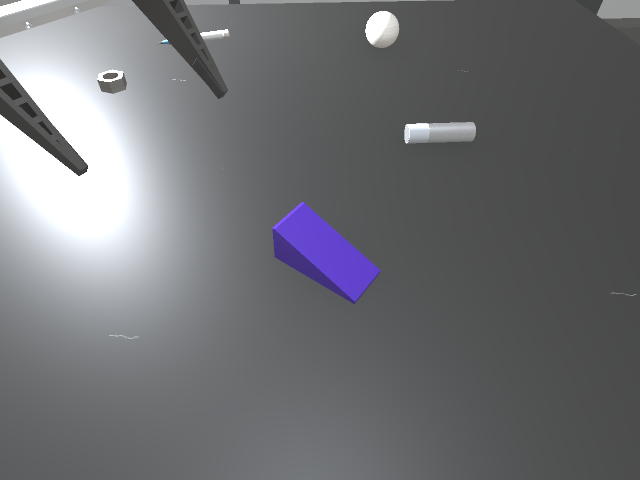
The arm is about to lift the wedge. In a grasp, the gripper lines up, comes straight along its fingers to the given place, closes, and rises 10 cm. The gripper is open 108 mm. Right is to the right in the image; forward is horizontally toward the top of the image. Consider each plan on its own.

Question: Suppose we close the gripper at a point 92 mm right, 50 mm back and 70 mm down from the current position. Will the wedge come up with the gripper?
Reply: Yes

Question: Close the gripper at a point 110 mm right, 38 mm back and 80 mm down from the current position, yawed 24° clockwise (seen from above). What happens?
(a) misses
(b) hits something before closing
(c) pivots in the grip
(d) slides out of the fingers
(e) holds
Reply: b

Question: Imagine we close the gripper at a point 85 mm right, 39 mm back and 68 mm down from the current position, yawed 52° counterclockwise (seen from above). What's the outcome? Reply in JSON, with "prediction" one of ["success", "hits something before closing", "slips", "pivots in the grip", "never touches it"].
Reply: {"prediction": "slips"}
